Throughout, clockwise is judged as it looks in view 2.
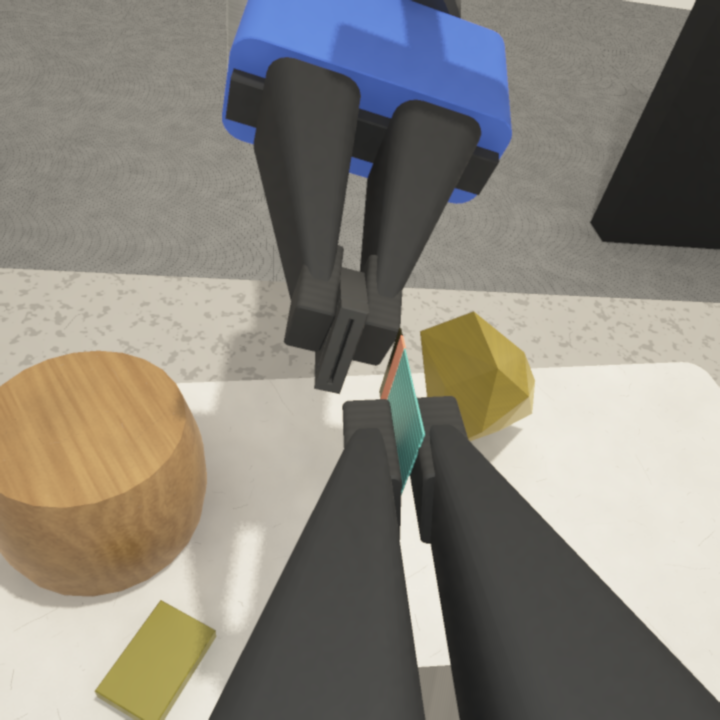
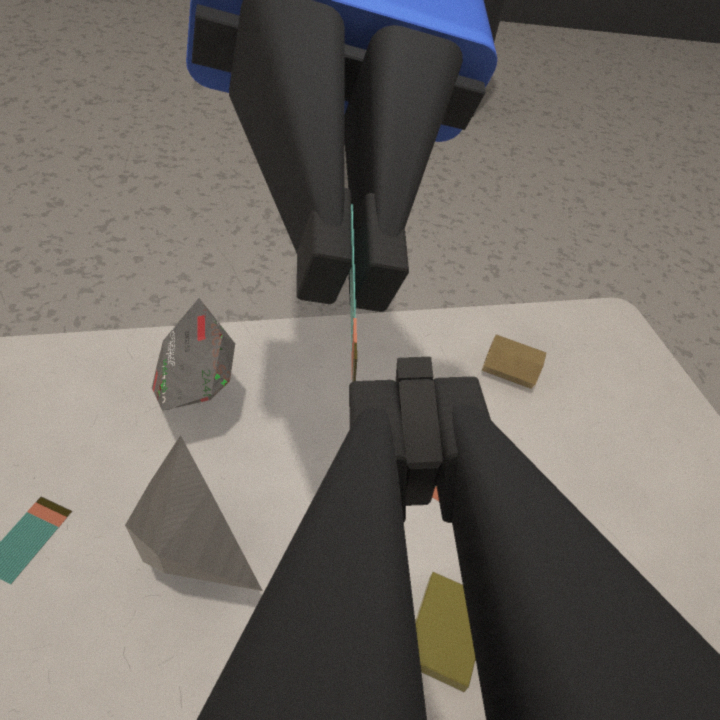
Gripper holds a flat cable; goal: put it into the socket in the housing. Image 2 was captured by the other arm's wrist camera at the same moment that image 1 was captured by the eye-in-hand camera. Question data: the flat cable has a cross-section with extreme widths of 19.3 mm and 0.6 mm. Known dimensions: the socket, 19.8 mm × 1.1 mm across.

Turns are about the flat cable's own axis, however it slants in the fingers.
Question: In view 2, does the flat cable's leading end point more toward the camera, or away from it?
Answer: toward
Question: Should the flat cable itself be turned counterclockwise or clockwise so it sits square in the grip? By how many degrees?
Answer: clockwise, 15°
